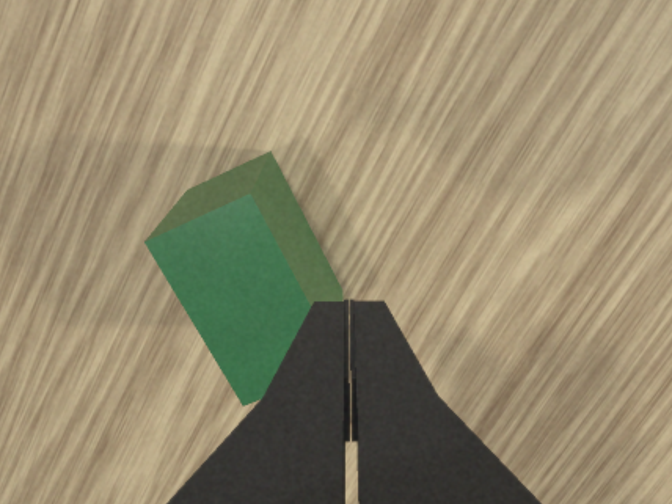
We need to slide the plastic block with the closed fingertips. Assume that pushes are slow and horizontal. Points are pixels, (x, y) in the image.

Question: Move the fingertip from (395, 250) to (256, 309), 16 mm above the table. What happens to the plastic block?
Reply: It slides, and turns clockwise by about 60° (seen from above).
